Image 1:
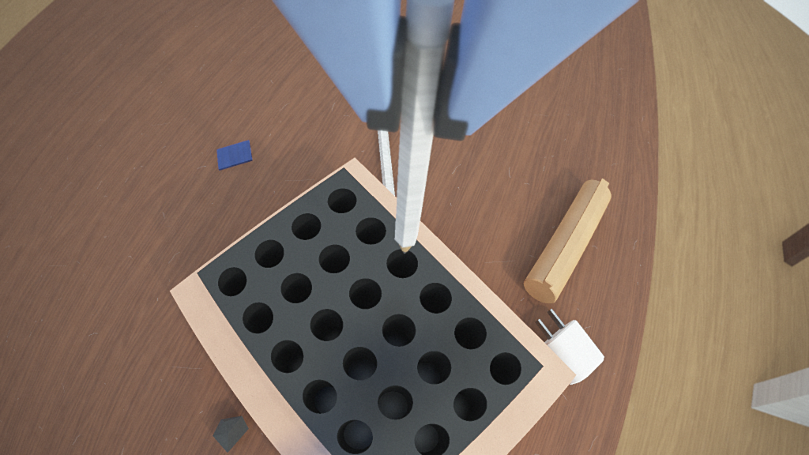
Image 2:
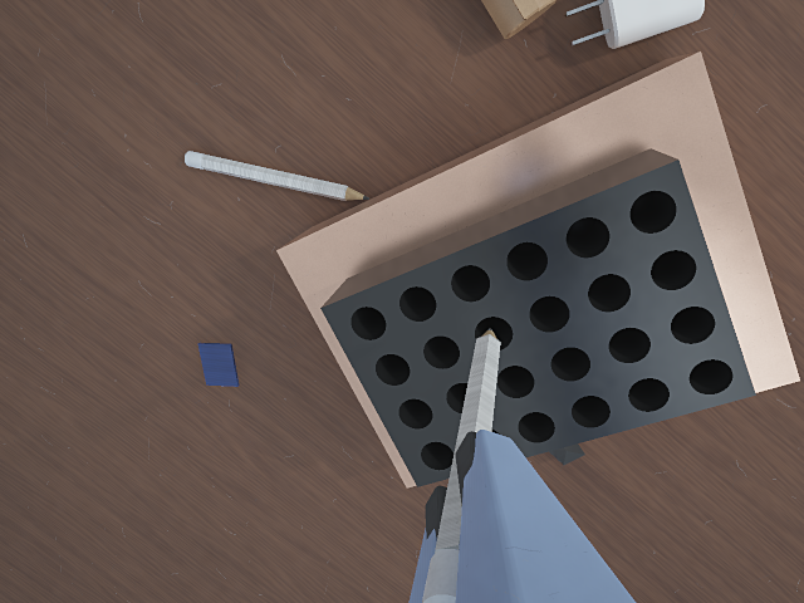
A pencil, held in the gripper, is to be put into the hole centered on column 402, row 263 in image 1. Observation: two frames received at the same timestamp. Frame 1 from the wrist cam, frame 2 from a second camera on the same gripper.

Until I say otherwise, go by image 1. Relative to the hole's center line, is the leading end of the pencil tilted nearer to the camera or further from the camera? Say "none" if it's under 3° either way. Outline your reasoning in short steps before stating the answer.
If it were straight, the pencil would be seen about 24° from end-on
It's seen about 25° from end-on
Its rear end leans 25 - 24 = 1° further from the camera, so its leading end points nearer to the camera
So: none

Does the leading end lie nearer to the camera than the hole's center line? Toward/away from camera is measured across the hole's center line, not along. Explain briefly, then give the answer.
Image 1: leading end at (404, 252), hole at (402, 263)
Image 2: leading end at (490, 329), hole at (470, 283)
Let g be the gap along the axis, d the offset away from image 1's camera, and s the offset to the right in image 1
s ≈ 0.3 mm
In image 1 it looks 4.5 mm out along the axis: 0.39 g + 0.92 d = 4.5
In image 2 it looks 14.0 mm out along the axis: 0.33 g - 0.24 d - 0.91 s = 14.0
Solving: g = 35.8 mm, d = -10.3 mm
So: yes

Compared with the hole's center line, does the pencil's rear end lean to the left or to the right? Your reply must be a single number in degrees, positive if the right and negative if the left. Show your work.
Leading end at (404, 252)
50 mm back along its center line: (412, 180)
If it were straight, that would be at (415, 183)
The difference has a component of 3.3 px to the left
At about 3.38 px/mm, that's 3.3 / 3.38 = 1.0 mm
Its rear end leans asin(1.0 / 50) = 1° that way, so its leading end points to the right
So: -1
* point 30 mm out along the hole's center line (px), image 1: (406, 236)
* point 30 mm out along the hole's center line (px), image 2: (464, 311)
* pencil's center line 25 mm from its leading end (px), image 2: (485, 363)
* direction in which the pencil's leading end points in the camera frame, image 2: [0.21, -0.36, 0.91]
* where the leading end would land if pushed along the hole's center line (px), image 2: (493, 294)
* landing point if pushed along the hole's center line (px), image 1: (400, 282)

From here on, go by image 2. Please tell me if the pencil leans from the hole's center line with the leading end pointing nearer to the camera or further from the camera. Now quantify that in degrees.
1° nearer

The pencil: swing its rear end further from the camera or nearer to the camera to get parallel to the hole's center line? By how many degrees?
1° nearer
